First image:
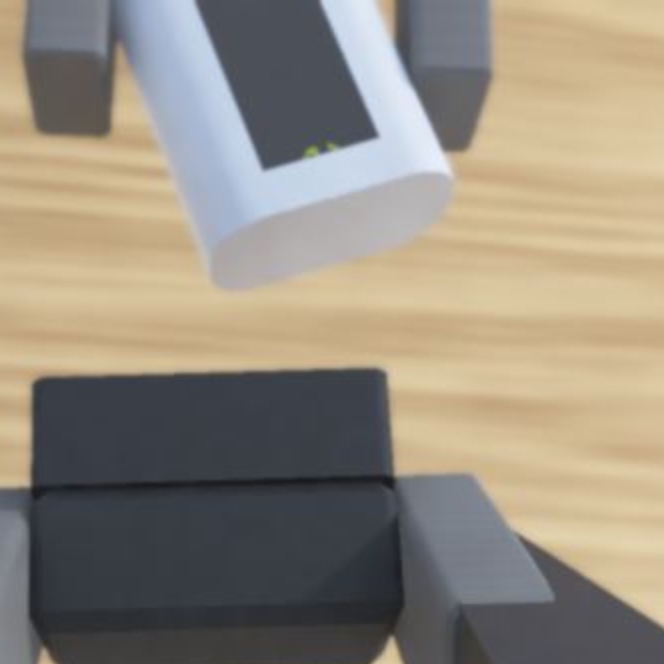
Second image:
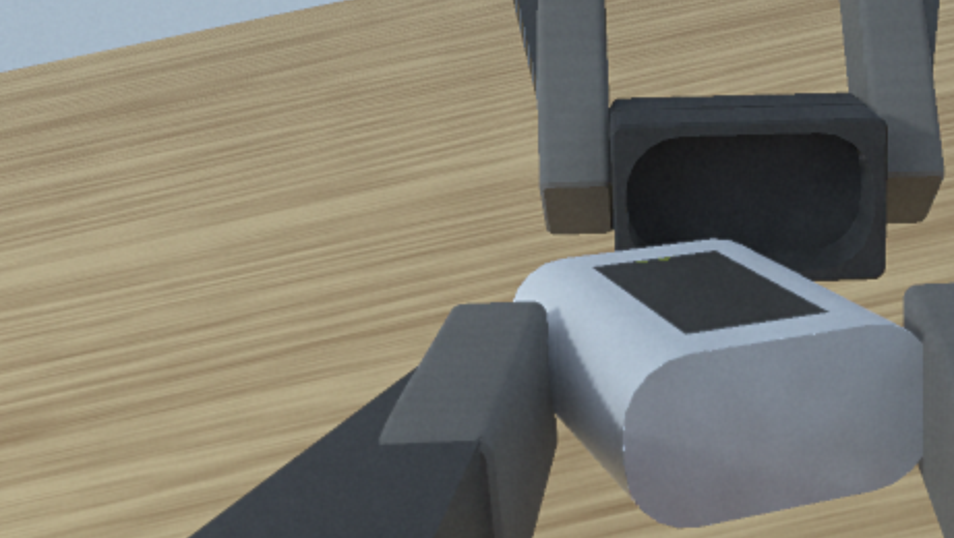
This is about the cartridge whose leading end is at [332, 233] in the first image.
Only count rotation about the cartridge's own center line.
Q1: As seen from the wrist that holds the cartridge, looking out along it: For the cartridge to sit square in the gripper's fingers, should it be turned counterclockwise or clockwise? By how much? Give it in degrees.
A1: 0°
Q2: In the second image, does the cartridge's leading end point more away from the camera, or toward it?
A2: away
